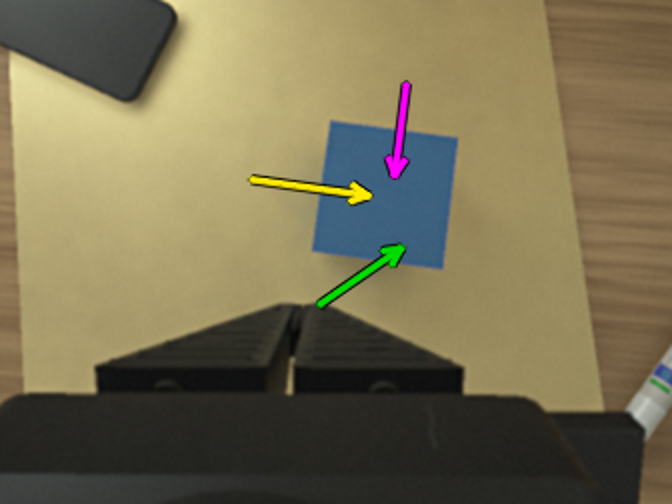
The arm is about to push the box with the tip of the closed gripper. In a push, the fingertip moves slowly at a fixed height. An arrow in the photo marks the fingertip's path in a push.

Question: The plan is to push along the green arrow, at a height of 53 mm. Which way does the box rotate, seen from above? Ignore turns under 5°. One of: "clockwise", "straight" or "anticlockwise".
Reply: anticlockwise
